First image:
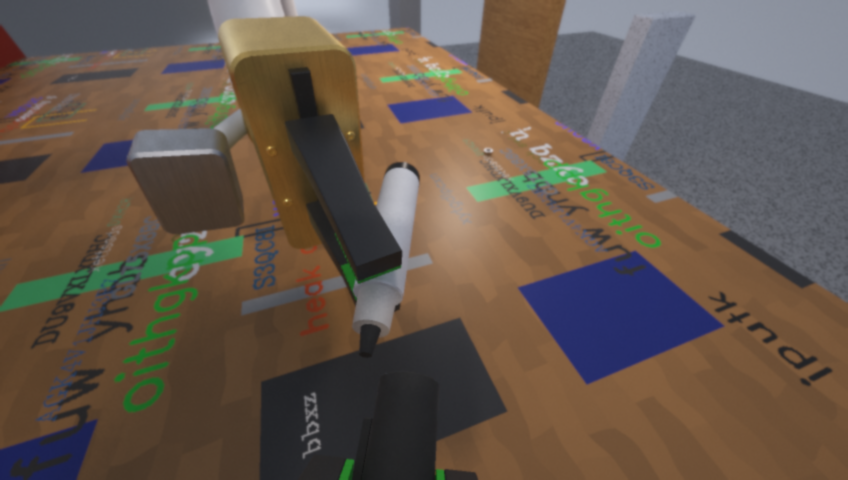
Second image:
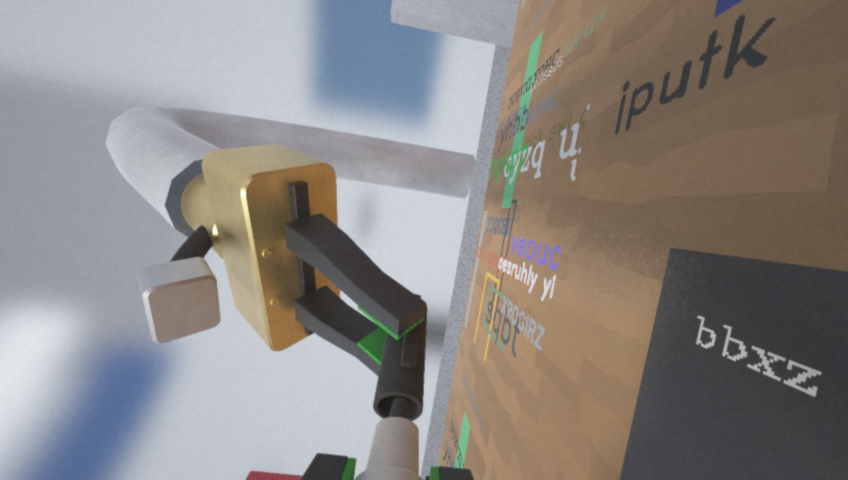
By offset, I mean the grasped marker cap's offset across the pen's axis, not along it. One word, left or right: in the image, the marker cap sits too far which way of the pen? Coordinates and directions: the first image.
right
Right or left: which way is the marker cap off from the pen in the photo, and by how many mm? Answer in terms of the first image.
Right, 16 mm
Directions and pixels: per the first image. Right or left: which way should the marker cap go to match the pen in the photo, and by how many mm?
Left, 16 mm
